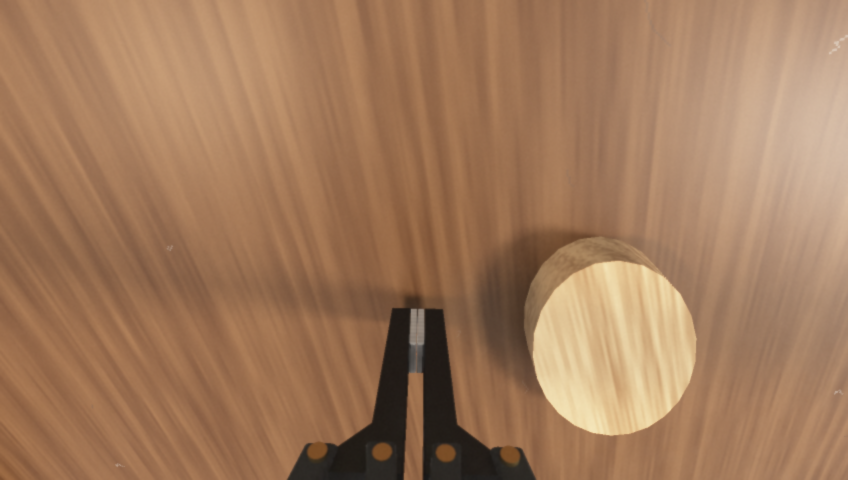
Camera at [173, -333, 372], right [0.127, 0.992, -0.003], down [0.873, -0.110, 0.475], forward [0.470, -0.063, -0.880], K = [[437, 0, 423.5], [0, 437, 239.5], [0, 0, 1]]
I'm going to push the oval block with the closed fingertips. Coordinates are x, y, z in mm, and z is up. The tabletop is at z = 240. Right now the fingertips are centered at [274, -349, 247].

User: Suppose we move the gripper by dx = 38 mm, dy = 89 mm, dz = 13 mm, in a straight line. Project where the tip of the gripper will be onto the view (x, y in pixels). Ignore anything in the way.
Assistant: [671, 403]

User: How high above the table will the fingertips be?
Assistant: 20 mm

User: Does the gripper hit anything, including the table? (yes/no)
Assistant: yes

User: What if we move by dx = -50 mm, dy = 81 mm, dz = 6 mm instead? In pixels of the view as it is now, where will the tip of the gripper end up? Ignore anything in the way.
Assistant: [674, 170]

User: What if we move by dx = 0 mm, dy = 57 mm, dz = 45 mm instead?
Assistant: [629, 410]
